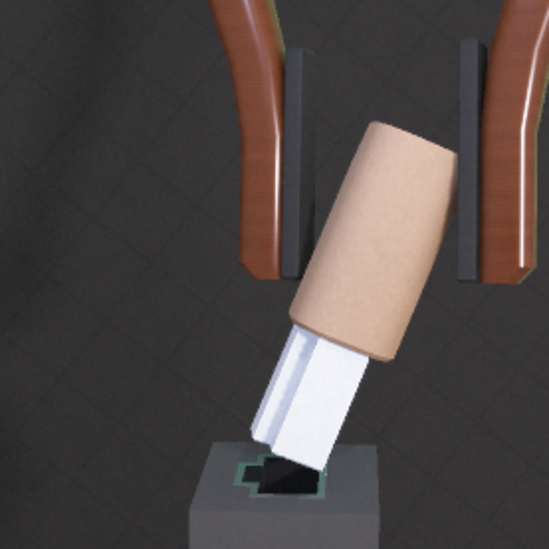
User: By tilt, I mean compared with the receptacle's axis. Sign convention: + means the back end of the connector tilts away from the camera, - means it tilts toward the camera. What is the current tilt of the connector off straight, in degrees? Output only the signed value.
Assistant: +8

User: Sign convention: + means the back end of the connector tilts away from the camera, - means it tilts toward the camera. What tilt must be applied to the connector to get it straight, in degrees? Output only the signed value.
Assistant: -8

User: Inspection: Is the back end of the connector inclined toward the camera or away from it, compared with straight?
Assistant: The back end is inclined 8° away from the camera.

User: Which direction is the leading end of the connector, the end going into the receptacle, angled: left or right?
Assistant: left

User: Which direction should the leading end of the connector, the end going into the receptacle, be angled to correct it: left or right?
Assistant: right

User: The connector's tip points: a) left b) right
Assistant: a
